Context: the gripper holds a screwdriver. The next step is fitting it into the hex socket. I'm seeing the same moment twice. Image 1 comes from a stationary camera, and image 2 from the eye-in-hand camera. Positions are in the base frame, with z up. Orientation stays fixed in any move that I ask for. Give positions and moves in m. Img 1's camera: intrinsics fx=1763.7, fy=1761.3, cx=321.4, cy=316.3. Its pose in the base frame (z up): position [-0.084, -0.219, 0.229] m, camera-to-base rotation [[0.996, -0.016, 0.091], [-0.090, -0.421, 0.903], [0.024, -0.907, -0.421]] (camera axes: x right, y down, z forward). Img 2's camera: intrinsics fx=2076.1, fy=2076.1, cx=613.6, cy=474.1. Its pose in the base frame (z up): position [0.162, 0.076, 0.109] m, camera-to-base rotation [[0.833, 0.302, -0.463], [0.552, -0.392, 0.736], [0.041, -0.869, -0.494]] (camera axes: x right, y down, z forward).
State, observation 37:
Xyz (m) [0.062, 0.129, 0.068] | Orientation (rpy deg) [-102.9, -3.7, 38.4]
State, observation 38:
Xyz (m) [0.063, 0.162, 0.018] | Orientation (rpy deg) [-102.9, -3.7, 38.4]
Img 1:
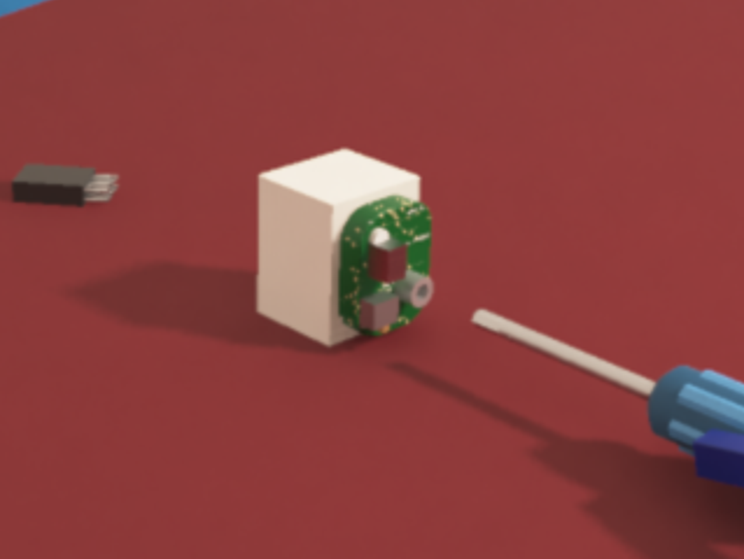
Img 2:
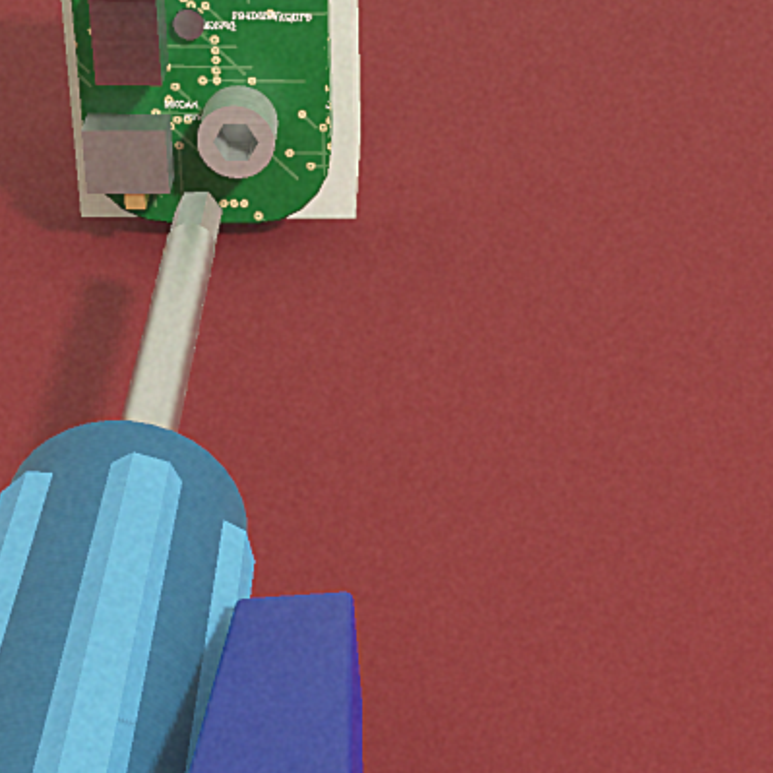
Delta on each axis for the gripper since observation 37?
[0.001, 0.033, -0.050]

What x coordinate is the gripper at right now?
0.063 m

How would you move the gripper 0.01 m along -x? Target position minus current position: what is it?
[-0.010, 0.000, 0.000]

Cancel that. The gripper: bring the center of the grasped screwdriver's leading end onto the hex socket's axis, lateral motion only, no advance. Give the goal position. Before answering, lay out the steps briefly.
Now at [0.063, 0.162, 0.018]
Move by [0.002, 0.001, -0.001]
x: 0.063 + 0.002 = 0.065
y: 0.162 + 0.001 = 0.163
z: 0.018 - 0.001 = 0.017
Answer: [0.065, 0.163, 0.017]
